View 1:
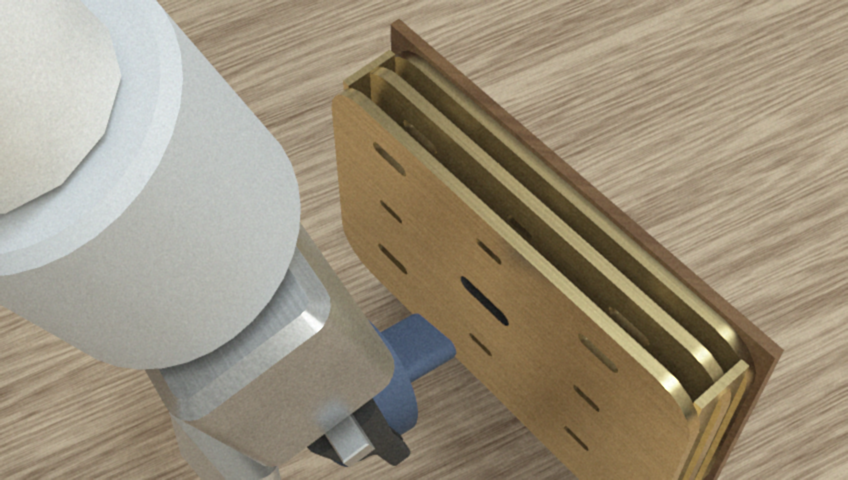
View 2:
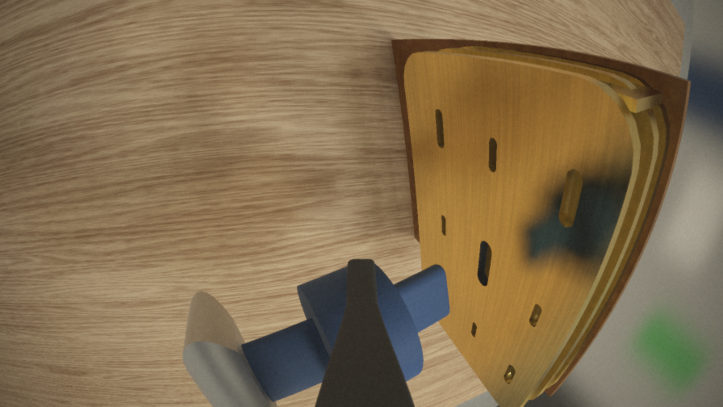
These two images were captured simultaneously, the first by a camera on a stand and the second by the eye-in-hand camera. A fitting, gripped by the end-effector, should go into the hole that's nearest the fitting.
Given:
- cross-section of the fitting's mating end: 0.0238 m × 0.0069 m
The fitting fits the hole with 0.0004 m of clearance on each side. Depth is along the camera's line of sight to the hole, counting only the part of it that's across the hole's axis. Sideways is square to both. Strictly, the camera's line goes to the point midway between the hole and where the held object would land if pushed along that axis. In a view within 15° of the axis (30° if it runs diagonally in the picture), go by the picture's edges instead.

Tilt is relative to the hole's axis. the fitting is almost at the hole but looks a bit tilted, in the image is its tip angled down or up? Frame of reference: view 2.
its tip is angled up.
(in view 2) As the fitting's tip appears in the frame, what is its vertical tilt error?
Tip tilted up
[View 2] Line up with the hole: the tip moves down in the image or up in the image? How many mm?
up, 2 mm
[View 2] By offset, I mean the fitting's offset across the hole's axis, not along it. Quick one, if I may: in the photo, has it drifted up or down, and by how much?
Down, 2 mm
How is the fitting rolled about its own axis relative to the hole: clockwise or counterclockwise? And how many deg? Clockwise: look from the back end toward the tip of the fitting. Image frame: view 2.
counterclockwise, 17 degrees
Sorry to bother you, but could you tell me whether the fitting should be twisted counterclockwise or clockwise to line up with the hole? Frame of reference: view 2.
Clockwise
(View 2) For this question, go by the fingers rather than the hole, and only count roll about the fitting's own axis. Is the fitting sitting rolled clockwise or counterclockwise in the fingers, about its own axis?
counterclockwise
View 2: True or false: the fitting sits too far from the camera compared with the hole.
False
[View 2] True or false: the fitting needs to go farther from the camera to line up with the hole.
True
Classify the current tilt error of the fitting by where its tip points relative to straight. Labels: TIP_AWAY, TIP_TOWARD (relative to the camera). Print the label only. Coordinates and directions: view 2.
TIP_AWAY
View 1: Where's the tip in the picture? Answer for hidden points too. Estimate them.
(435, 334)
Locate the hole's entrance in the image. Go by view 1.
(484, 300)
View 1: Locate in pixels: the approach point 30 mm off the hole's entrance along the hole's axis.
(419, 352)
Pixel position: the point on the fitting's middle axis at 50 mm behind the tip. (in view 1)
(312, 404)
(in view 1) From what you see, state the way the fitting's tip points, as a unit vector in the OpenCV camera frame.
[0.79, -0.42, 0.44]
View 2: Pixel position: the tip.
(442, 290)
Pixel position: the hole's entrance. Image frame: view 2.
(484, 264)
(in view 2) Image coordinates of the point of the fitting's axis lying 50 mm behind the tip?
(323, 349)
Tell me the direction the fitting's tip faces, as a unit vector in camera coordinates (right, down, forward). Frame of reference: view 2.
[0.88, -0.30, 0.37]
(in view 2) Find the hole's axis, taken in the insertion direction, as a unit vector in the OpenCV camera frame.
[0.93, -0.32, 0.21]
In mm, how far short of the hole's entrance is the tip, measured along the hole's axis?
22 mm
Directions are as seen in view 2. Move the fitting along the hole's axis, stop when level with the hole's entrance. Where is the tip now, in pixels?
(488, 267)
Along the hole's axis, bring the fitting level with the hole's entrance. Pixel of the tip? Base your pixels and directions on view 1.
(483, 296)
